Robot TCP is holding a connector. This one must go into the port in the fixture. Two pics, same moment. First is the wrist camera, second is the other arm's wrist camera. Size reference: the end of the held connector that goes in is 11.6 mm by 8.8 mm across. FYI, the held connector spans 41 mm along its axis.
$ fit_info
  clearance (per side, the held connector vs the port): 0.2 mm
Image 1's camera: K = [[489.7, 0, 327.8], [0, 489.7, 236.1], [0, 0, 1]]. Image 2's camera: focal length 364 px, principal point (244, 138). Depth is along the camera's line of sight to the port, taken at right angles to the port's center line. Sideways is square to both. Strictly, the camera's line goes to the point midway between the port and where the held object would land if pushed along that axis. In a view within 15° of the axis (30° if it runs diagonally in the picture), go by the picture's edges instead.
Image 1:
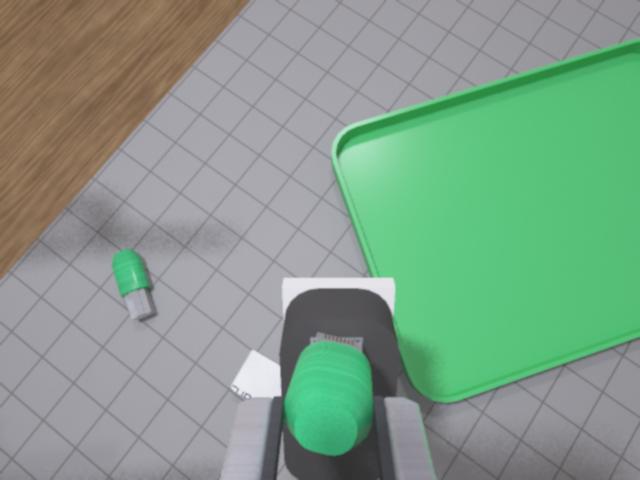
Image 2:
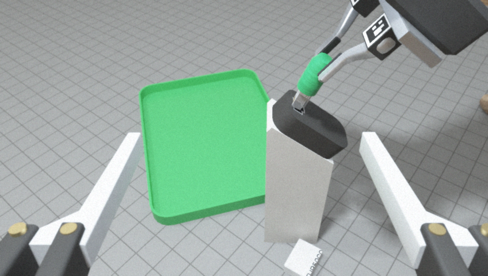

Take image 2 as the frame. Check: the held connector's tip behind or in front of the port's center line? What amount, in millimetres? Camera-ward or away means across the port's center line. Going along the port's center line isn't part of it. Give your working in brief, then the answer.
Image 2: leading end at (297, 103), port at (297, 105)
Image 1: leading end at (336, 348), port at (336, 351)
Let g be the gap along the axis, d the offset away from image 2's camera, and s the offset downward in image 2
s ≈ -1.6 mm
In image 2 it looks 1.0 mm out along the axis: 0.89 g + 0.45 d = 1.0
In image 1 it looks 0.0 mm across the axis (right is positive): 0.85 d - 0.52 s = 0.0
Solving: g = 1.6 mm, d = -1.0 mm
Final answer: 1.0 mm in front
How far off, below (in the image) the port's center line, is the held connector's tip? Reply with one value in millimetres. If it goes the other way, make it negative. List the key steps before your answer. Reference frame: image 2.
Leading end at (297, 103), port at (297, 105)
Gap along the axis ≈ 1.6 mm
Pushed straight in, it lands at (295, 104)
Its miss has a component of 2.3 px toward the top of the picture
Scale that way ≈ 1.42 px/mm
Offset = 2.3 / 1.42 = 1.6 mm
Final answer: -1.6
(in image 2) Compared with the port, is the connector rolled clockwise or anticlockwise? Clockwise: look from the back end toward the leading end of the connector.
clockwise
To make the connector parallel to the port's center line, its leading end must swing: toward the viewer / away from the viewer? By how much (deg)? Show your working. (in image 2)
Leading end at (297, 103)
30 mm back along its center line: (317, 71)
If it were straight, that would be at (328, 75)
The difference has a component of 3.3 px toward the viewer
At about 0.56 px/mm, that's 3.3 / 0.56 = 5.9 mm
Its back end leans asin(5.9 / 30) = 11° that way, so its leading end points away from the viewer
Final answer: 11 degrees toward
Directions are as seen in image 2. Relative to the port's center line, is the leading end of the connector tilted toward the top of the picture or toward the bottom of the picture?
down
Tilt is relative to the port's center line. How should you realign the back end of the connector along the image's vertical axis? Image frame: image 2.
Tilt it down
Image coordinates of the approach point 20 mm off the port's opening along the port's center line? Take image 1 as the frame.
(337, 405)
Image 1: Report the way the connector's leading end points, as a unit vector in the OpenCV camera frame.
[0.06, -0.12, 0.99]
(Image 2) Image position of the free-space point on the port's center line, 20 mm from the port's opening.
(317, 87)
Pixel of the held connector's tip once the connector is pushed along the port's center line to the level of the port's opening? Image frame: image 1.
(336, 345)
